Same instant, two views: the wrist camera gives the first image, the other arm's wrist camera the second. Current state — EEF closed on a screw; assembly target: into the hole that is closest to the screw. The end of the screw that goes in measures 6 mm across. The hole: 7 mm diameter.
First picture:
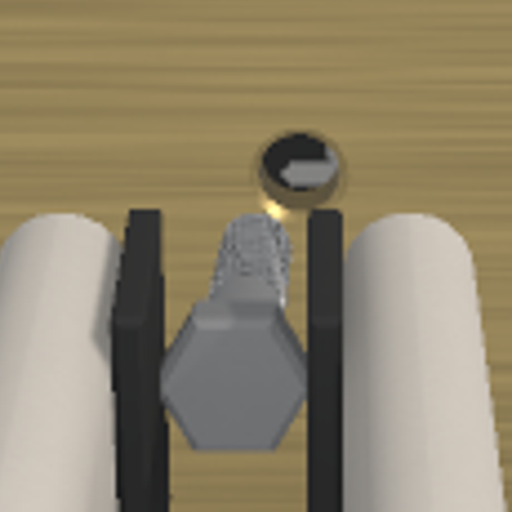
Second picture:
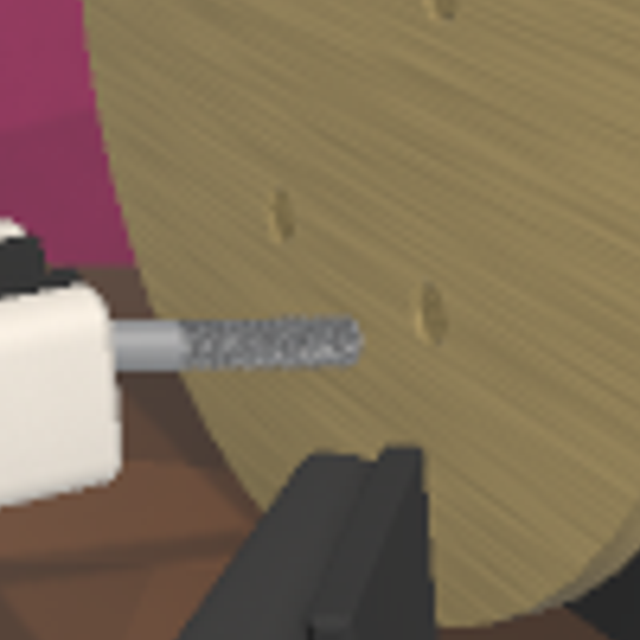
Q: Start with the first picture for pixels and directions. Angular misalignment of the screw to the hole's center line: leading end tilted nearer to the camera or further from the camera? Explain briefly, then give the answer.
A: If it were straight, the screw would be seen about 20° from end-on
It's seen about 12° from end-on
Its back end leans 20 - 12 = 8° nearer to the camera, so its leading end points further from the camera
Answer: Further

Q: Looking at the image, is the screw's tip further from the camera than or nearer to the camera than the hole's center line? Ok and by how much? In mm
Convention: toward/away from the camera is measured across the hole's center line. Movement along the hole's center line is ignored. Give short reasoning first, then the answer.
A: The first picture: leading end at (256, 246), hole at (299, 175)
The second picture: leading end at (350, 341), hole at (429, 314)
Let g be the gap along the axis, d the offset away from the first picture's camera, and s the offset to the right in the first picture
s ≈ -3.3 mm
In the first picture it looks 6.0 mm out along the axis: 0.31 g + 0.95 d + 0.02 s = 6.0
In the second picture it looks 9.8 mm out along the axis: 0.89 g + 0.21 d - 0.42 s = 9.8
Solving: g = 8.6 mm, d = 3.6 mm
Answer: Further, 3.6 mm

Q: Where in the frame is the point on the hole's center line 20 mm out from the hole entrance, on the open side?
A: (296, 254)

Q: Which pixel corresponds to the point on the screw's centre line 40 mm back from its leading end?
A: (236, 370)

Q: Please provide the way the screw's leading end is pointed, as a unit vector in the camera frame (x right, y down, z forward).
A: [0.01, -0.28, 0.96]

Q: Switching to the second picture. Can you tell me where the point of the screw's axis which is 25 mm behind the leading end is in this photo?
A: (159, 345)

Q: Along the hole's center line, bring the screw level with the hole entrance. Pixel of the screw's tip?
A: (414, 331)

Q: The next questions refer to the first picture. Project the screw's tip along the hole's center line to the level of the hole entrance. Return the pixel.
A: (258, 213)
